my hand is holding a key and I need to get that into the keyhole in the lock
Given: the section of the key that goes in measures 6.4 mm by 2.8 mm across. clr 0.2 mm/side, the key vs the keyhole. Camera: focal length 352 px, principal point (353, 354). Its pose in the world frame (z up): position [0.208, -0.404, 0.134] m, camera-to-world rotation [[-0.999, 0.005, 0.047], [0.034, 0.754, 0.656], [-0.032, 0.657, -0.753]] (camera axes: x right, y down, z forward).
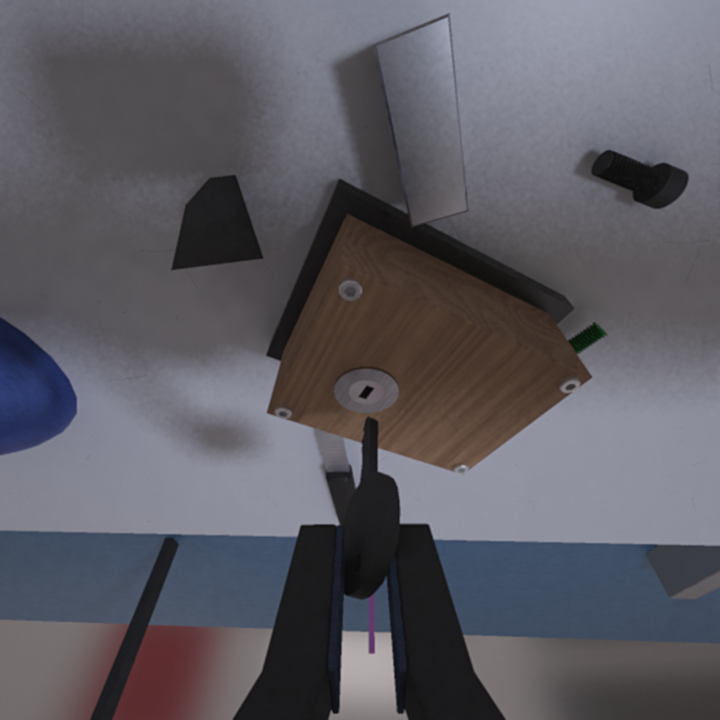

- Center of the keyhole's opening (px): (366, 392)
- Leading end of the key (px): (370, 419)
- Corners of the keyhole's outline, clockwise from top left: (366, 385), (374, 387), (365, 399), (358, 396)
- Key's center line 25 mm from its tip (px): (368, 485)
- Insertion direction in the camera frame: [0.03, -0.66, 0.75]
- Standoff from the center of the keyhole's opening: 11.2 mm
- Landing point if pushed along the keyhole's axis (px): (370, 394)
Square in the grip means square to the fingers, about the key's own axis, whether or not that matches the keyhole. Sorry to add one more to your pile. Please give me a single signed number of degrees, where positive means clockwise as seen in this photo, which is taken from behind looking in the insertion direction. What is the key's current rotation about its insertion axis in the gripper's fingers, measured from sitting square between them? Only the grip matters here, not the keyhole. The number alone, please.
26
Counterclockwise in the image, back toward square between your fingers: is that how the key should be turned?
Yes
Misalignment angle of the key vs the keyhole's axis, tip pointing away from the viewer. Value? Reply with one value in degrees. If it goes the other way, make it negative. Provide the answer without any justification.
+6
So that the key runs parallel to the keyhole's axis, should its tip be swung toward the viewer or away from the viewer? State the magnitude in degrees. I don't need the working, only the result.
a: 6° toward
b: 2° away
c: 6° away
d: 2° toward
a
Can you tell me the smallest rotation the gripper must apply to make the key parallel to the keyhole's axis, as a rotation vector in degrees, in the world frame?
[-6, -2, 0]
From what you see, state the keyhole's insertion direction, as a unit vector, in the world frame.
[0.00, 0.00, -1.00]
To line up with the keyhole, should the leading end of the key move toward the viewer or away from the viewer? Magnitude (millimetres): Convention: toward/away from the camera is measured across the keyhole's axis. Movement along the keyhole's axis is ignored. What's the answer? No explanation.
Toward, 1.1 mm
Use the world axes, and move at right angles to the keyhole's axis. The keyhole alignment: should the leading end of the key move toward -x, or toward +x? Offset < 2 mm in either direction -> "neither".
neither
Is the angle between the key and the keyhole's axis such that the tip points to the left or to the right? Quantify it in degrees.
Right, 2°
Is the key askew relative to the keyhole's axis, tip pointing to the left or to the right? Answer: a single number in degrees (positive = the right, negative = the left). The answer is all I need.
+2
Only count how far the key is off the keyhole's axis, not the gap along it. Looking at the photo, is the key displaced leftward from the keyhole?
No
